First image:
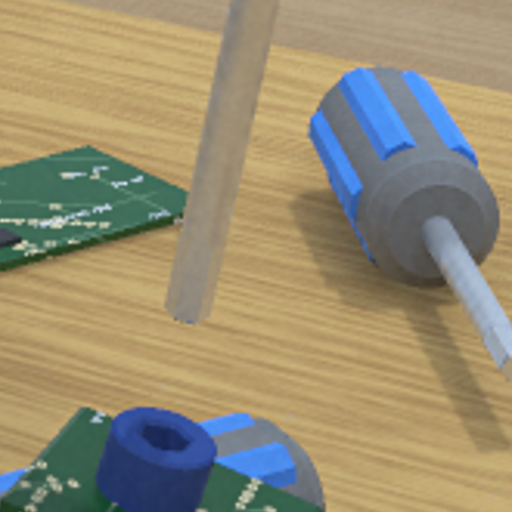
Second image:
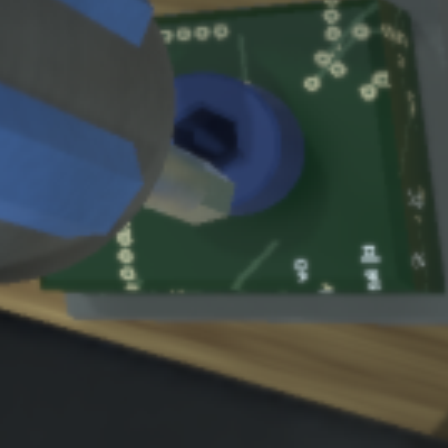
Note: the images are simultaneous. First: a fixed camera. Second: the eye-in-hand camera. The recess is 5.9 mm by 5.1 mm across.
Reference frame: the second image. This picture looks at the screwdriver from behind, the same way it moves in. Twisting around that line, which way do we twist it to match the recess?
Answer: Counterclockwise.
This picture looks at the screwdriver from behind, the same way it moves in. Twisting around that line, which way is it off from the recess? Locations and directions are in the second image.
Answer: Clockwise.
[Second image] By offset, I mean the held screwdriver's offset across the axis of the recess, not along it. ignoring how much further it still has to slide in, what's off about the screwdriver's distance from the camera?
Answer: it's too close
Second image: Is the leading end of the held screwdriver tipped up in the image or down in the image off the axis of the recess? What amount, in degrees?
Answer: down, 3 deg
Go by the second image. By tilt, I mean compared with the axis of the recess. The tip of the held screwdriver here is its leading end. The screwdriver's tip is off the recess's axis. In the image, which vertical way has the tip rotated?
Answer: Down
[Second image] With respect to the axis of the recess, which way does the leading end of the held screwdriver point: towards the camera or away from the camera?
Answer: away
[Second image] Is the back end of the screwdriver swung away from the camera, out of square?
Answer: No
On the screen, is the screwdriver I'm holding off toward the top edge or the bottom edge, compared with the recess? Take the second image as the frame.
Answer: bottom
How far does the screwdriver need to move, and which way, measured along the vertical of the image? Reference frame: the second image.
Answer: 4.3 mm toward the top
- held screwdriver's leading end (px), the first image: (186, 314)
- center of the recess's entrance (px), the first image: (165, 435)
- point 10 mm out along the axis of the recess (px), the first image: (191, 358)
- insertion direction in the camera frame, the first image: [-0.28, 0.84, 0.46]
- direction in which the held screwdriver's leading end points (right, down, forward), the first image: [-0.20, 0.86, 0.47]
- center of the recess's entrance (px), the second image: (203, 140)
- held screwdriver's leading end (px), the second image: (202, 193)
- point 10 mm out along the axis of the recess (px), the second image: (163, 130)
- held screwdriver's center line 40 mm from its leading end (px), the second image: (57, 133)
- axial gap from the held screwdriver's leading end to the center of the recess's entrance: 11.8 mm
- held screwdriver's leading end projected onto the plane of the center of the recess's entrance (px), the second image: (248, 203)
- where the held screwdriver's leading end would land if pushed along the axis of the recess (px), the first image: (156, 404)
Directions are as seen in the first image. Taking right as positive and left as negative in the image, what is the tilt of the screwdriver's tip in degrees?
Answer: 5°
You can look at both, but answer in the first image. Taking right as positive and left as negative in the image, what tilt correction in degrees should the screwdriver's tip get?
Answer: -5°
